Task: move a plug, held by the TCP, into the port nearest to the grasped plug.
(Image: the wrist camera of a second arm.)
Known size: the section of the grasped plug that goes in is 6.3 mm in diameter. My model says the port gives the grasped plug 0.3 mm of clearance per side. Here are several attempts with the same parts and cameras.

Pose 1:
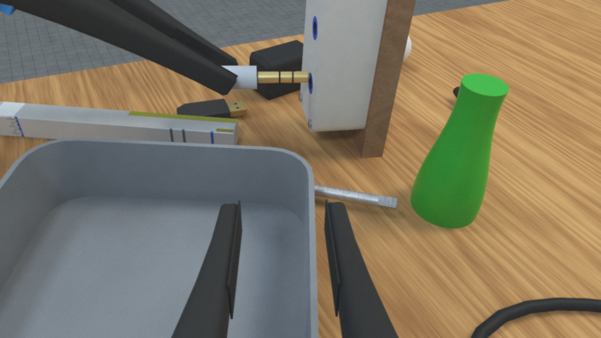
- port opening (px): (310, 83)
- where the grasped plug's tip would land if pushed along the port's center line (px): (310, 76)

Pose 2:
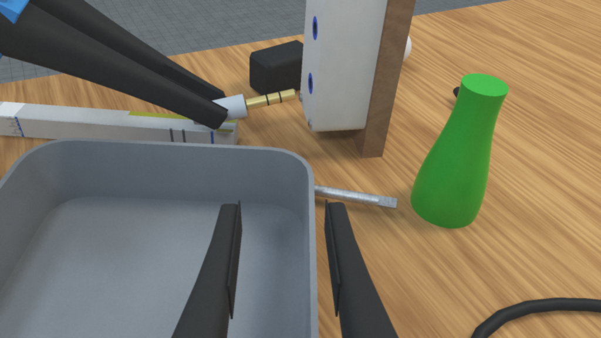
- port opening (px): (310, 83)
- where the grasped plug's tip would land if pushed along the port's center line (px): (310, 93)

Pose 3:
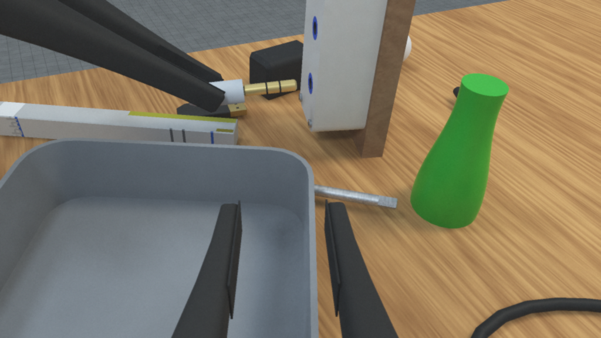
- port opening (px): (310, 83)
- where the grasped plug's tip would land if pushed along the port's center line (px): (312, 84)

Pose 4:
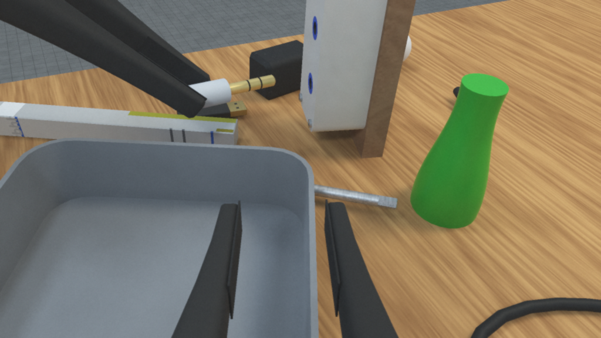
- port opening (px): (310, 83)
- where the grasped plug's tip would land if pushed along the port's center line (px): (309, 78)

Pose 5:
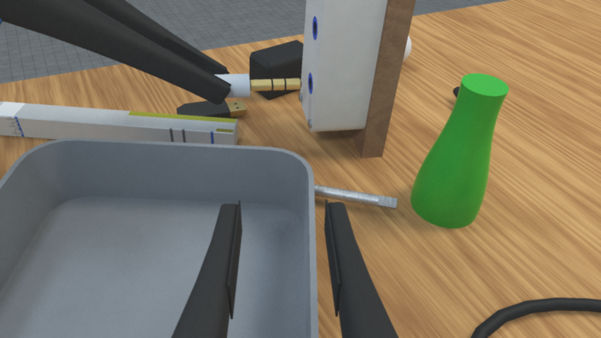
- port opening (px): (310, 83)
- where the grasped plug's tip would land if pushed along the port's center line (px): (310, 83)

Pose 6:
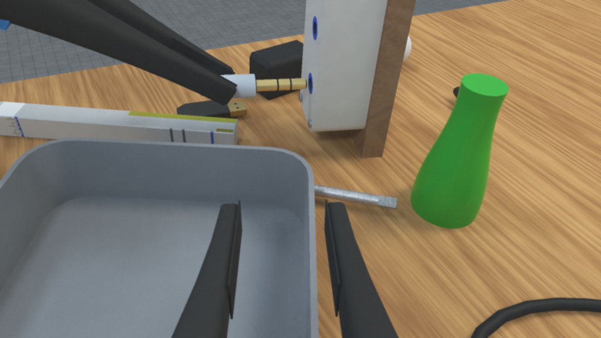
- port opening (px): (310, 83)
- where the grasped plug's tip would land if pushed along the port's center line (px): (310, 83)

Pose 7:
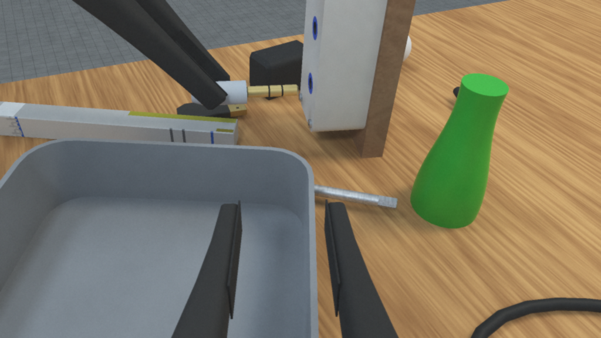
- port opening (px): (310, 83)
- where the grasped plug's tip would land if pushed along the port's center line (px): (310, 89)

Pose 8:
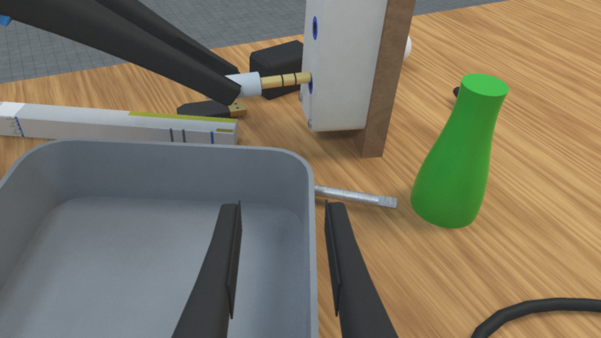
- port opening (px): (310, 83)
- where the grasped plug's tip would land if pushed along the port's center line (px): (311, 76)
